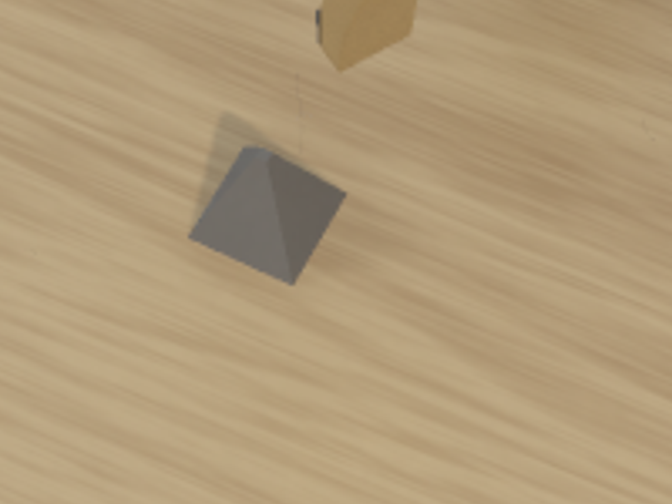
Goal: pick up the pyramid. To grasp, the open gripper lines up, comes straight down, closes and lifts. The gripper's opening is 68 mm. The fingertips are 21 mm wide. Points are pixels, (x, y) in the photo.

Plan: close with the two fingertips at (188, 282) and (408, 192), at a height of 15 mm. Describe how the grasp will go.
It slips out as the fingers close.
